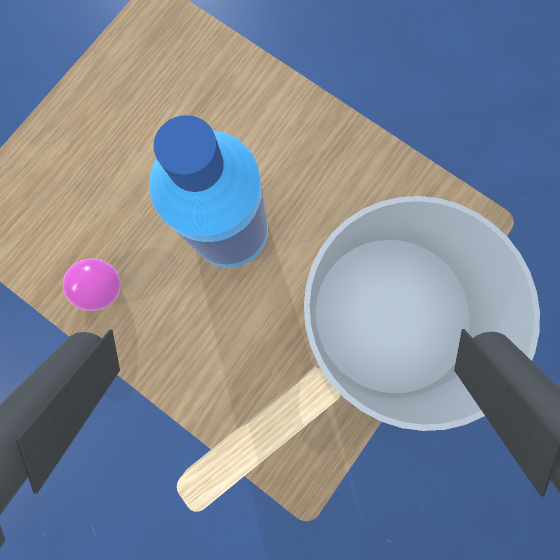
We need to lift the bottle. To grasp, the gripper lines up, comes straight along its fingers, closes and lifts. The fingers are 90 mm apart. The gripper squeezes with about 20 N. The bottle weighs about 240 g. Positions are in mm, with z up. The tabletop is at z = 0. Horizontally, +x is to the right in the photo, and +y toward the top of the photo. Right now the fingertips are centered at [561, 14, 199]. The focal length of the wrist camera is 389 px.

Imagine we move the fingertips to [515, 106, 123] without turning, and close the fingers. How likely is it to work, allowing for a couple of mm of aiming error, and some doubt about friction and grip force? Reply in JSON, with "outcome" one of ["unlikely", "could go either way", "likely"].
{"outcome": "likely"}

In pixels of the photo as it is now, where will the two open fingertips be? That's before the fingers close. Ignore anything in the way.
[101, 155] and [284, 153]
